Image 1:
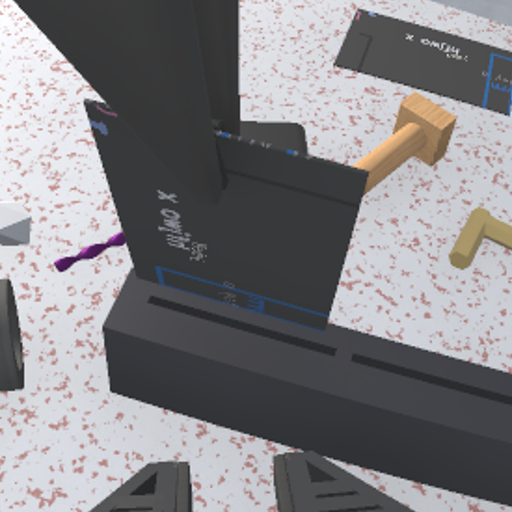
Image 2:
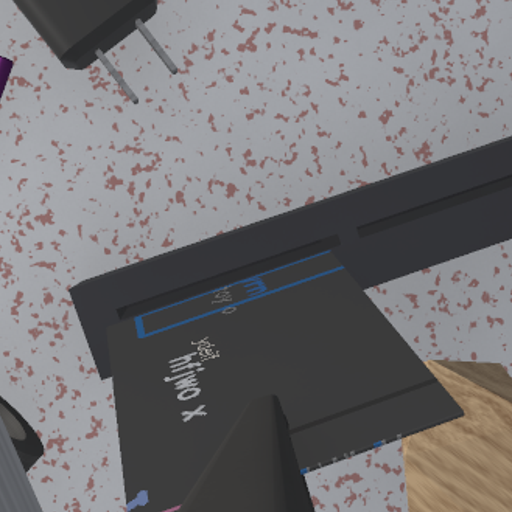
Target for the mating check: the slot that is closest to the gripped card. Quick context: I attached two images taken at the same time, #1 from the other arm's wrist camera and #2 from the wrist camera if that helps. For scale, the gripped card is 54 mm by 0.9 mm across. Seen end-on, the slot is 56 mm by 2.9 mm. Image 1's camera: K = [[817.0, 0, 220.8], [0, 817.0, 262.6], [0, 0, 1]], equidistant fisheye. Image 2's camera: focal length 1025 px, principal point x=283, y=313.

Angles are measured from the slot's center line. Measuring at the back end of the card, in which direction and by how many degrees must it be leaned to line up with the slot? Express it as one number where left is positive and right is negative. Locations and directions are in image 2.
+6°

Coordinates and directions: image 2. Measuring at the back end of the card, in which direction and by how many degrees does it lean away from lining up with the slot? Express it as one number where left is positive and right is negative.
-6°

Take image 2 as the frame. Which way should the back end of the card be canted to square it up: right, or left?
It should be canted left.

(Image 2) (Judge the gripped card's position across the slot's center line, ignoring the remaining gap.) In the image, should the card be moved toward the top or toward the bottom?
Top

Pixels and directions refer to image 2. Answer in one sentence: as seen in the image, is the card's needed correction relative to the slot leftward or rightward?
Its needed correction is rightward.

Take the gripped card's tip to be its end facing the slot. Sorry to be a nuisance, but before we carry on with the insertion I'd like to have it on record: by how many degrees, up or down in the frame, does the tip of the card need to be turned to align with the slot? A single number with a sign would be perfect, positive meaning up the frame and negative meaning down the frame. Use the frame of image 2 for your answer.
-15°

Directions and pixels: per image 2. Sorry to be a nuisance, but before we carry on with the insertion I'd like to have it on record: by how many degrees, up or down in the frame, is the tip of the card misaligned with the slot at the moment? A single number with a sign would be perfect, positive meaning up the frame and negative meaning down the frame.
+15°
